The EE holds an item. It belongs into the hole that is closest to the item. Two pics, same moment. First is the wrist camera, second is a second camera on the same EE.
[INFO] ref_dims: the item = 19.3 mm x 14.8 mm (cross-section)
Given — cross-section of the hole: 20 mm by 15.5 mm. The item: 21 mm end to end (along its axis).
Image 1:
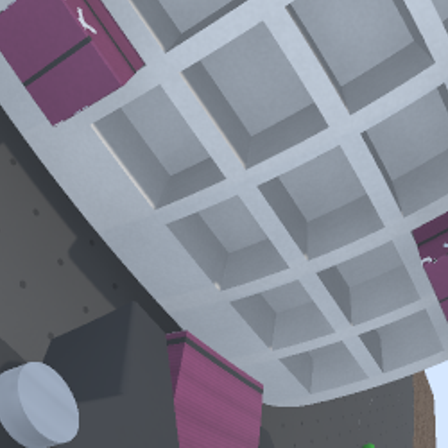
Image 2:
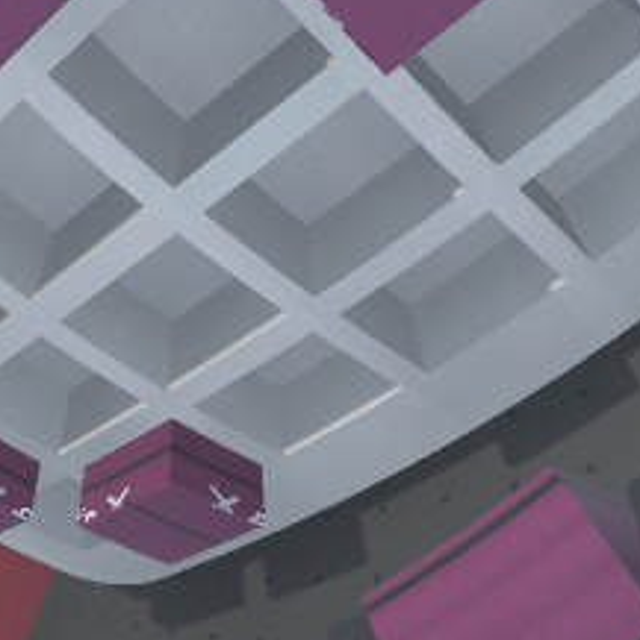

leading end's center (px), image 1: (180, 367)
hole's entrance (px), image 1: (228, 247)
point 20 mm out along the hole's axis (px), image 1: (208, 330)
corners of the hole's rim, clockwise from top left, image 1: (165, 224), (237, 194), (289, 267), (219, 291)
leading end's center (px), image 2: (504, 554)
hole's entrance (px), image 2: (456, 299)
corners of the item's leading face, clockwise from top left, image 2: (359, 596), (549, 462), (632, 504), (467, 622)
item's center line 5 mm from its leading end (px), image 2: (531, 598)
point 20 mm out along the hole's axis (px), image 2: (508, 446)
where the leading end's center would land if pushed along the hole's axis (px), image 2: (428, 316)
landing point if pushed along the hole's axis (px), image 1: (219, 234)
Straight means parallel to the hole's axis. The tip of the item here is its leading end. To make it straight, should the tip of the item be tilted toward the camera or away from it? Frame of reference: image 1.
The tip should be tilted 8° away from the camera.
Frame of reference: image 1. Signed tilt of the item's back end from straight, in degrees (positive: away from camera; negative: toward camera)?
+8°
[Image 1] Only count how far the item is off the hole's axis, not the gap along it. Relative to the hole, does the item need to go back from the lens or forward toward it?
Back from the lens, 3 mm.
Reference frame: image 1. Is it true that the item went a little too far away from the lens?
No
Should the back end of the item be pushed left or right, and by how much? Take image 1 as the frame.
Left, 6°
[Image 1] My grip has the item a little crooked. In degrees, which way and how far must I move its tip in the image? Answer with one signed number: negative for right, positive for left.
-6°
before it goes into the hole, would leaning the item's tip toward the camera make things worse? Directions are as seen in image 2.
no
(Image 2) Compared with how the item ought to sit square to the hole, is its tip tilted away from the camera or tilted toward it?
Away from the camera
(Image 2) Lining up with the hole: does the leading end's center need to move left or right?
right
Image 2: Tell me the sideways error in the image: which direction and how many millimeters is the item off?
Left, 3 mm
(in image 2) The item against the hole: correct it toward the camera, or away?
toward the camera
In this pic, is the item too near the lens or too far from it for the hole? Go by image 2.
Too far
